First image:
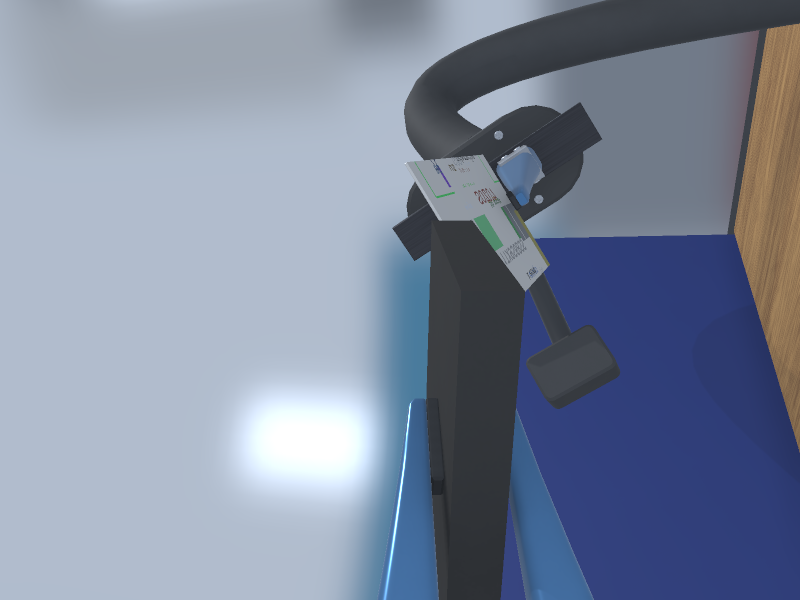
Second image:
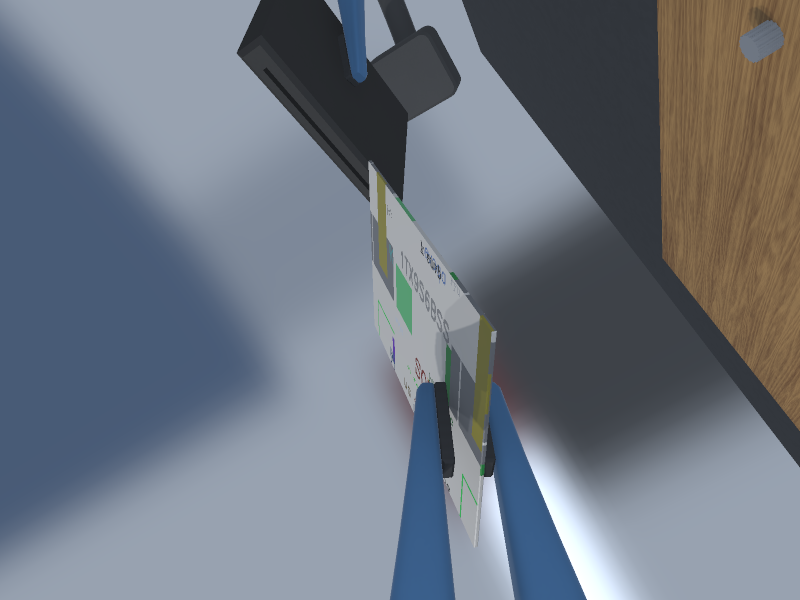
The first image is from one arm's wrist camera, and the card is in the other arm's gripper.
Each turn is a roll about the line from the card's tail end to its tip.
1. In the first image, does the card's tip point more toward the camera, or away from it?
Toward
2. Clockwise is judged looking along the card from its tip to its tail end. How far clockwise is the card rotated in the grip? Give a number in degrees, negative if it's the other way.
1
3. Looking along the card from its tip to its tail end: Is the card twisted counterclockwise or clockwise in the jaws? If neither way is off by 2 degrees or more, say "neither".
neither
